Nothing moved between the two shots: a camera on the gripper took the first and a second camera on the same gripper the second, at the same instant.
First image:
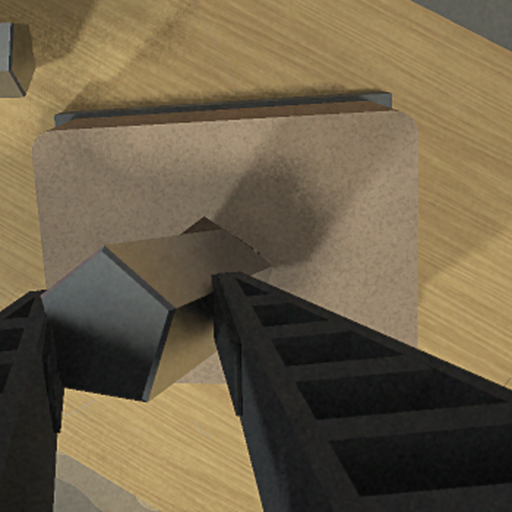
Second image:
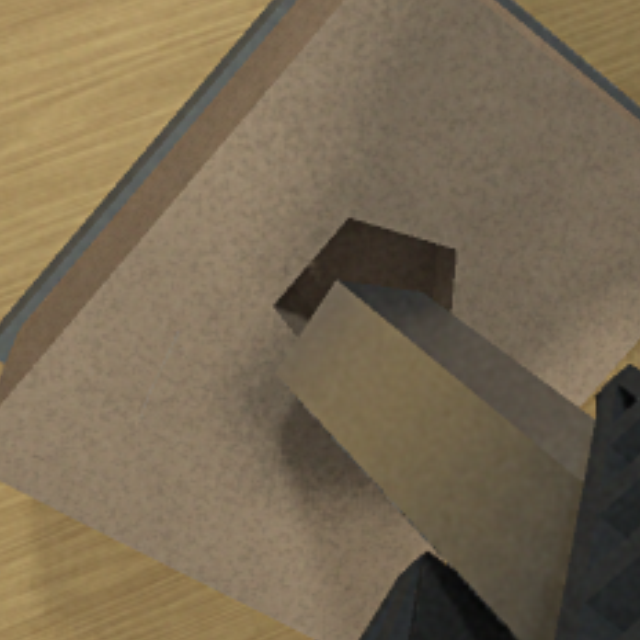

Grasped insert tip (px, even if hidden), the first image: [226, 278]
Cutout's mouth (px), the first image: [207, 269]
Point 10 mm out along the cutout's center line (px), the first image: [206, 282]
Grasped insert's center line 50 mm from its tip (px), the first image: [156, 306]
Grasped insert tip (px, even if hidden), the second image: [355, 351]
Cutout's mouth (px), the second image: [373, 303]
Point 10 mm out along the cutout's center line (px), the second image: [379, 333]
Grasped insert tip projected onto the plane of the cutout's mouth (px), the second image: [352, 328]
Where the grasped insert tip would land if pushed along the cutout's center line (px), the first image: [226, 269]
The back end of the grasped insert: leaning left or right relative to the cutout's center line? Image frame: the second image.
Right
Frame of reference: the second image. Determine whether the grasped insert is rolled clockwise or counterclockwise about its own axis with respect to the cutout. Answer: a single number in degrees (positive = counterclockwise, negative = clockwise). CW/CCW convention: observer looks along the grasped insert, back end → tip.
0
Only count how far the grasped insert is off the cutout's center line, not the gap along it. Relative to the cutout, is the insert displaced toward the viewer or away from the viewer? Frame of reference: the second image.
Away from the viewer
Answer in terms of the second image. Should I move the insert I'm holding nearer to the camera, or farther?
I should move it nearer.
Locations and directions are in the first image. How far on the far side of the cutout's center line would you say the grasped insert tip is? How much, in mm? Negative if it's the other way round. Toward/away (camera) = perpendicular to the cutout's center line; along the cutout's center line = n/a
-1
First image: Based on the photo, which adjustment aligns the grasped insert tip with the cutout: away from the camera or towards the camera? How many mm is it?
Away, 1 mm
